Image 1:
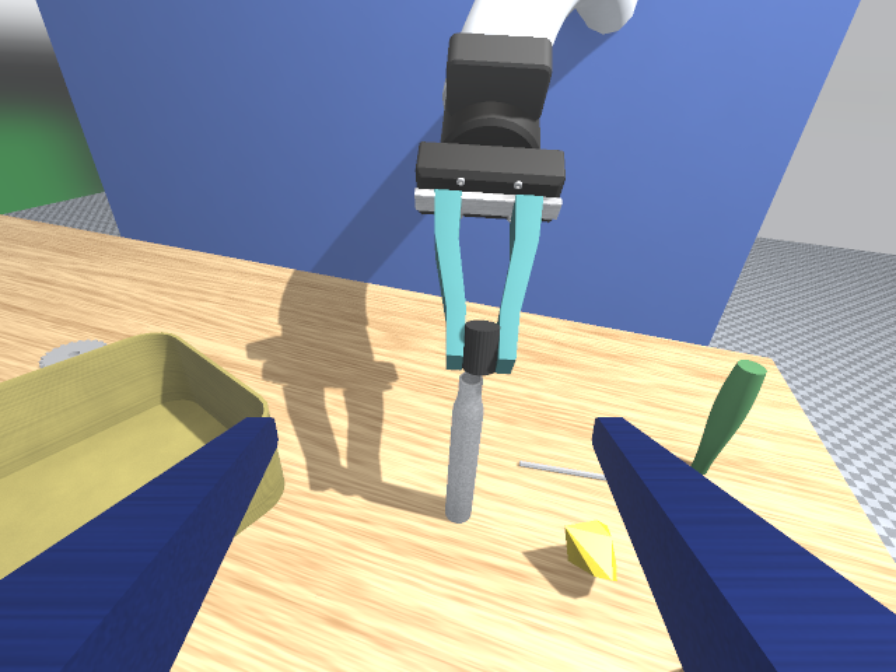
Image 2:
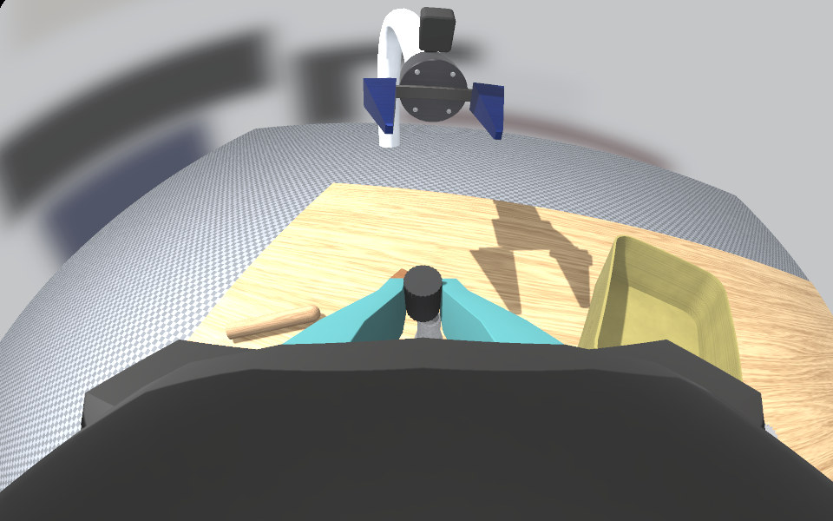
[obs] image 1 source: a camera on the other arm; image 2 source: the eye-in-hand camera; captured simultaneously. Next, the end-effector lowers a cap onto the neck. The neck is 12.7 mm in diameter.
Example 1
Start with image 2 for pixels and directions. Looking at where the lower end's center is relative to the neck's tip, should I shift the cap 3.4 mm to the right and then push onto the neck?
Not yet. Swing the cap's top 11 degrees away from the viewer, pivoting on its lower end. Then make that move, and slide it straight on.

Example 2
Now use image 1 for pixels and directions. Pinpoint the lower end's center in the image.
x=478, y=368

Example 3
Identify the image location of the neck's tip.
x=471, y=378

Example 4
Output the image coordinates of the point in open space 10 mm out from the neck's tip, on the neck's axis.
x=472, y=362

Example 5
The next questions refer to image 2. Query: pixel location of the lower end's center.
x=422, y=307

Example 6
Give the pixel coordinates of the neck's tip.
x=429, y=316

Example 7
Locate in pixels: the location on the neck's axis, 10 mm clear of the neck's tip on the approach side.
x=429, y=303

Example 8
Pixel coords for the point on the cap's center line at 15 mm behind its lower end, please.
x=422, y=290

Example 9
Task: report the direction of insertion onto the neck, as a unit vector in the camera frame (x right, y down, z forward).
[0.00, 0.75, 0.66]

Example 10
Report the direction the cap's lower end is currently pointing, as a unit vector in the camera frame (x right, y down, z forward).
[0.00, 0.61, 0.79]

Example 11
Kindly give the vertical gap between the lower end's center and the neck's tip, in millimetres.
6.9 mm

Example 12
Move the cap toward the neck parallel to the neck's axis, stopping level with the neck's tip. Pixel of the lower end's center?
x=422, y=316

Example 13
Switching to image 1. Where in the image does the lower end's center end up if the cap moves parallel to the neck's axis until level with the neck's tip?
x=477, y=379
